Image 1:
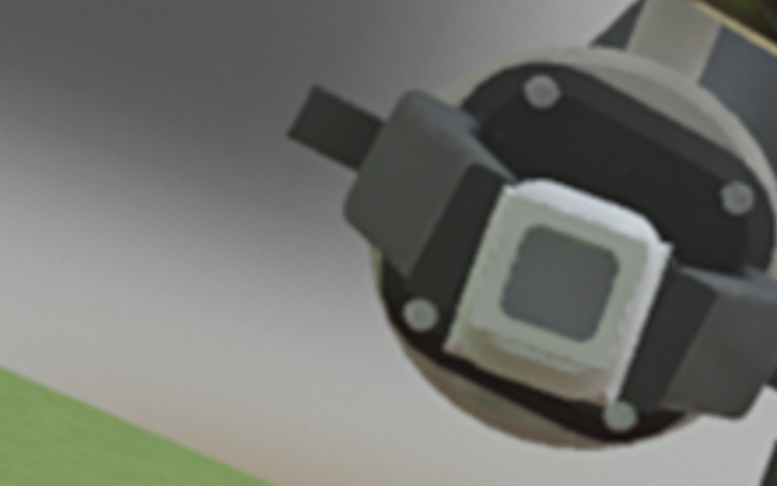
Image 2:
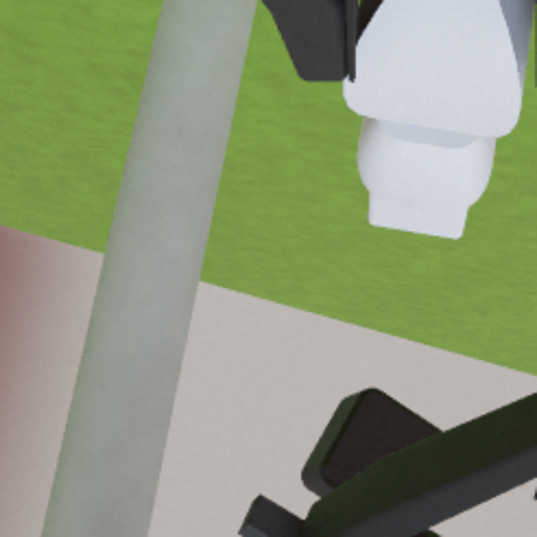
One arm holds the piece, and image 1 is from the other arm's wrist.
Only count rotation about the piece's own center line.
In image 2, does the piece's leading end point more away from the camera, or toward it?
Away

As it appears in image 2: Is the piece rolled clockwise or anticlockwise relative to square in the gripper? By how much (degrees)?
8 degrees clockwise

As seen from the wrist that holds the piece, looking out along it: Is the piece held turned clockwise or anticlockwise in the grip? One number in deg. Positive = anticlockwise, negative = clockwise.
-8

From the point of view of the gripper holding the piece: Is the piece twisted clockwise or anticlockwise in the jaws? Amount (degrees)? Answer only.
8 degrees clockwise

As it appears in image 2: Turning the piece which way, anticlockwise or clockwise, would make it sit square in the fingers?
Anticlockwise

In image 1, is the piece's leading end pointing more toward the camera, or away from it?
Toward
